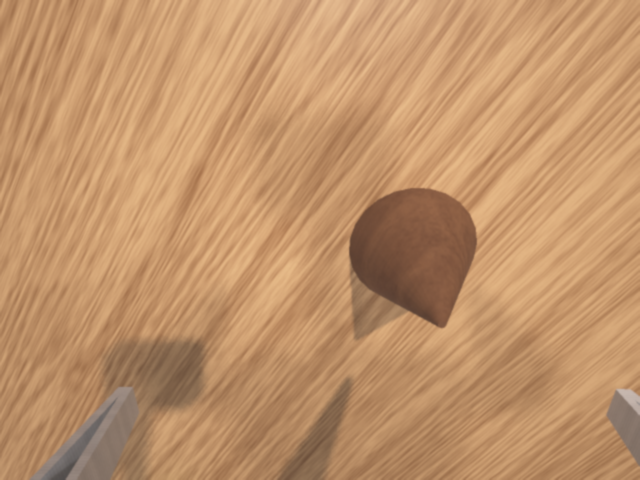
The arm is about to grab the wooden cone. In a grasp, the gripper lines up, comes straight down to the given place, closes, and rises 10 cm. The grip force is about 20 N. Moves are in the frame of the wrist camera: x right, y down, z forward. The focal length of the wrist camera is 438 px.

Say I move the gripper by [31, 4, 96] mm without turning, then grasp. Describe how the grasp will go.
The fingers miss it, and close on air.
